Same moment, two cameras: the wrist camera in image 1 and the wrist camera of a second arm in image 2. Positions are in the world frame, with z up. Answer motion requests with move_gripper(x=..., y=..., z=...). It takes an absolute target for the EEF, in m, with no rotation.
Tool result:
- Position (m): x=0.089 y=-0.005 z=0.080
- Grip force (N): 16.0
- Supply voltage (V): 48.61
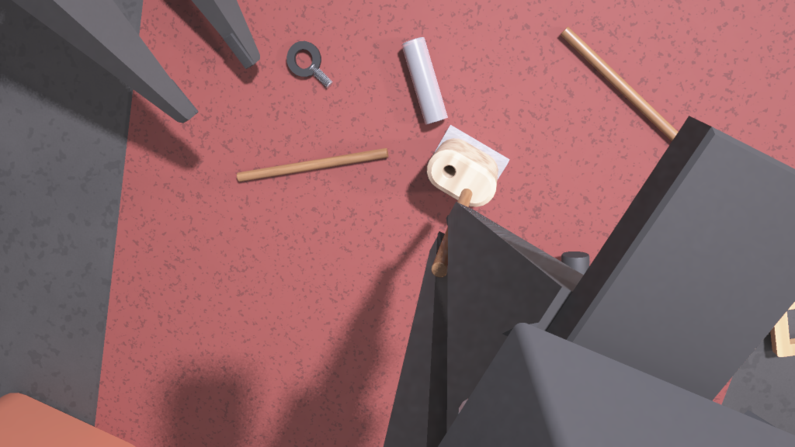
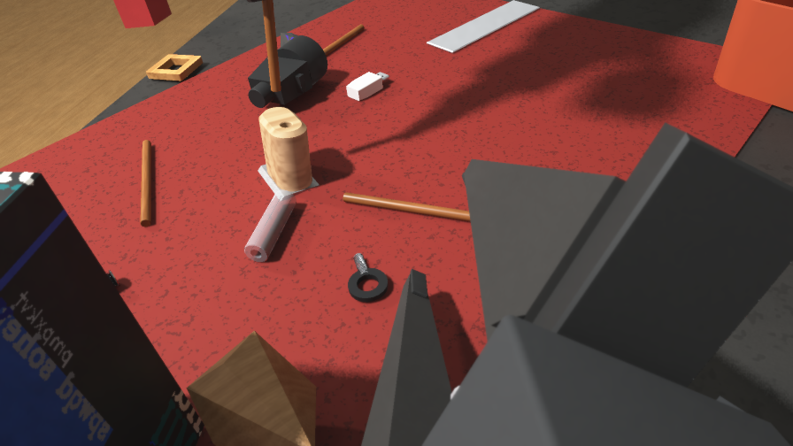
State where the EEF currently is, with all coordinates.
x=0.089 y=-0.005 z=0.080
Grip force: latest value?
16.0 N
